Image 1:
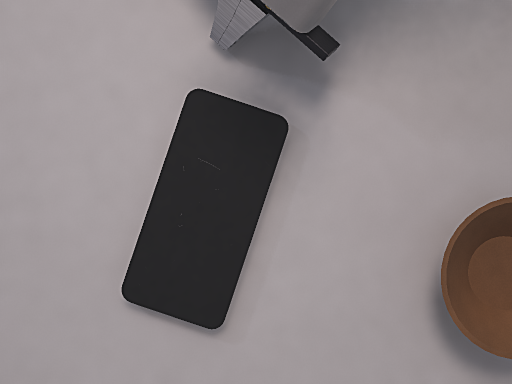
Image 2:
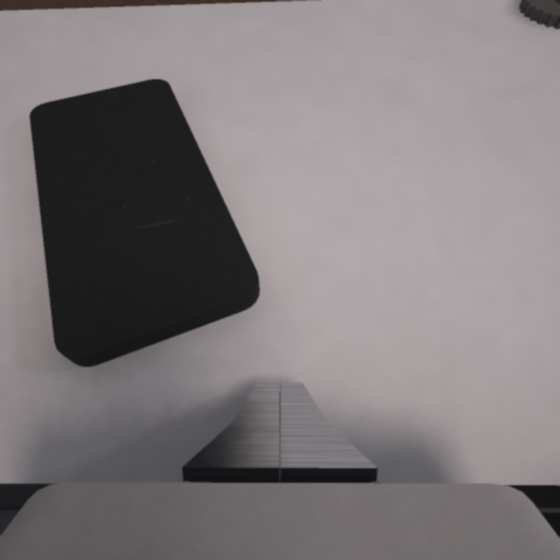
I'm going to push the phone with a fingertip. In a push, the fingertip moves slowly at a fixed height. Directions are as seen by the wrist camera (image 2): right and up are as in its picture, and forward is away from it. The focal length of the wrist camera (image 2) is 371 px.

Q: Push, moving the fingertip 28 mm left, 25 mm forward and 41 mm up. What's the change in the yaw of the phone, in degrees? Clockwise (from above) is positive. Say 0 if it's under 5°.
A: 0
